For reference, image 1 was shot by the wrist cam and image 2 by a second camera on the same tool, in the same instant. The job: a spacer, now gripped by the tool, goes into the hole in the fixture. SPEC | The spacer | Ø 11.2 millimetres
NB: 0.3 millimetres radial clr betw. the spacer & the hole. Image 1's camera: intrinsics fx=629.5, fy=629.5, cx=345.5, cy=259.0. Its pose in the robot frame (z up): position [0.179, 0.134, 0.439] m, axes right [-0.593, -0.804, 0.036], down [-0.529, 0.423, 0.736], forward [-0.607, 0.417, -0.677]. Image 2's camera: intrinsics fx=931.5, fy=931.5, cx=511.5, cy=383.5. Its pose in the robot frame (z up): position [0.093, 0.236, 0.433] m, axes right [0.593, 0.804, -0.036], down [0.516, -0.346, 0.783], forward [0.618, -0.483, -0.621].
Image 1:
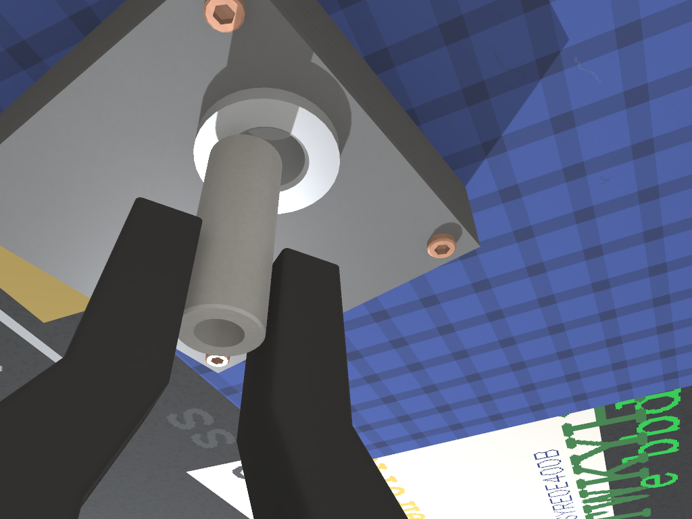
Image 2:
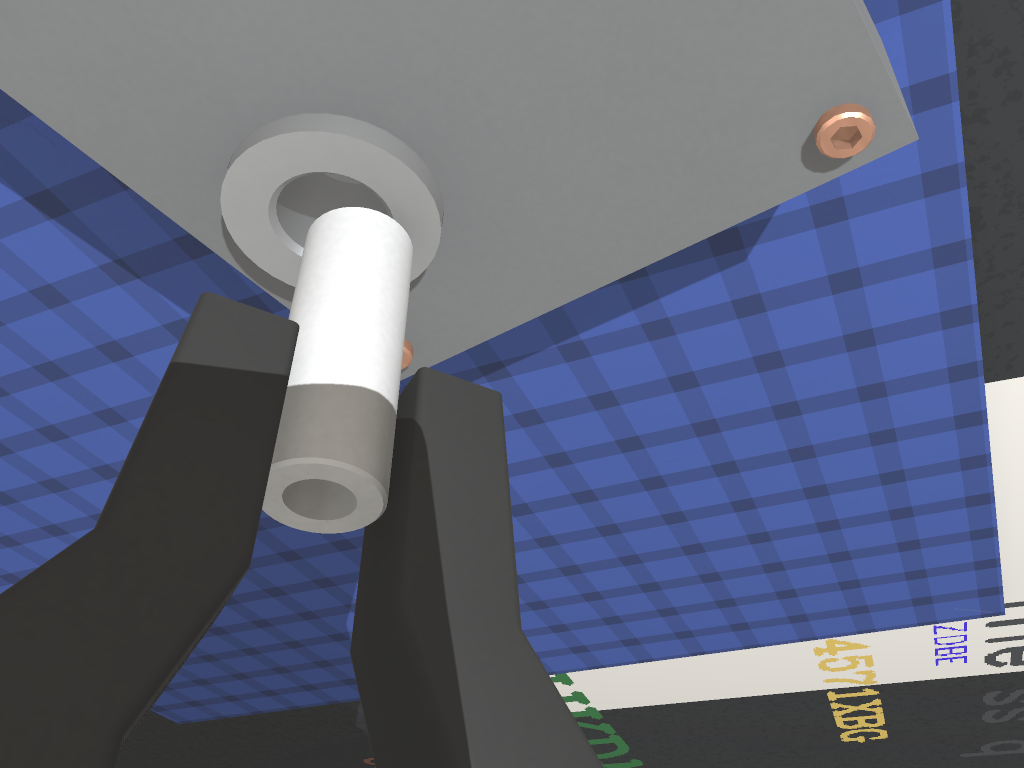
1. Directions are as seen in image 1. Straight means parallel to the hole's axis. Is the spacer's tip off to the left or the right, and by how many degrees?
The right, 2°

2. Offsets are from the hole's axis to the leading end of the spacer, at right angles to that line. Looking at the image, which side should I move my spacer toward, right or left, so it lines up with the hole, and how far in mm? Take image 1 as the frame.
Right, 3.3 mm

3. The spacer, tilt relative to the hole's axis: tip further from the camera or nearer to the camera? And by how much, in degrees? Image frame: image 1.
Nearer, 2 degrees

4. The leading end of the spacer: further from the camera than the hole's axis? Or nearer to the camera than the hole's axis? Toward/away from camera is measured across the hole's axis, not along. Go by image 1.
Nearer
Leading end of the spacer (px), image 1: (245, 163)
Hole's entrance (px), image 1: (267, 161)
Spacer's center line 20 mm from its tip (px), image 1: (230, 262)
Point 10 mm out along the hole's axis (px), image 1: (264, 203)
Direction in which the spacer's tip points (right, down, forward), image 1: [0.00, -0.76, 0.65]
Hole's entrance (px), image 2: (331, 222)
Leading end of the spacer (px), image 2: (359, 249)
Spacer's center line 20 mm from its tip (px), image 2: (336, 395)
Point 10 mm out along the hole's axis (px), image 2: (316, 290)
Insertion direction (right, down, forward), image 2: [0.04, -0.78, 0.62]
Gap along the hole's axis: 2.3 mm
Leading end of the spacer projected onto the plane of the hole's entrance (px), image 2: (362, 233)
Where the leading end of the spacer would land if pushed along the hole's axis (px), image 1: (246, 153)

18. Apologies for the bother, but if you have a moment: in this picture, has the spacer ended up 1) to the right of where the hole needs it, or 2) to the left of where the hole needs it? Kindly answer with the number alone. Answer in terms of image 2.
1

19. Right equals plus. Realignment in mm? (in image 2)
-3.4 mm
